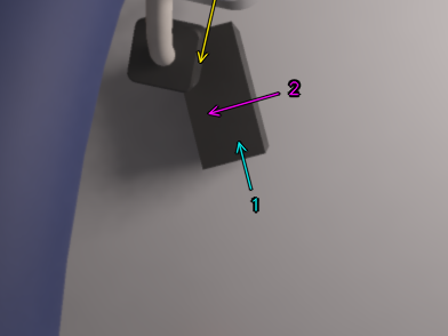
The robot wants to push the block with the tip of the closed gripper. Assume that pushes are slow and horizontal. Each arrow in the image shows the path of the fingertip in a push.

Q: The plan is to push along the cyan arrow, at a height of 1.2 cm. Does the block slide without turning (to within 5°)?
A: Yes.

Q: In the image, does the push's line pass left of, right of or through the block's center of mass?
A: Through it

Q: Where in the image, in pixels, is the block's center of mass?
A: (222, 95)

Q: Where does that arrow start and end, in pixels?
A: From (251, 189) to (239, 142)
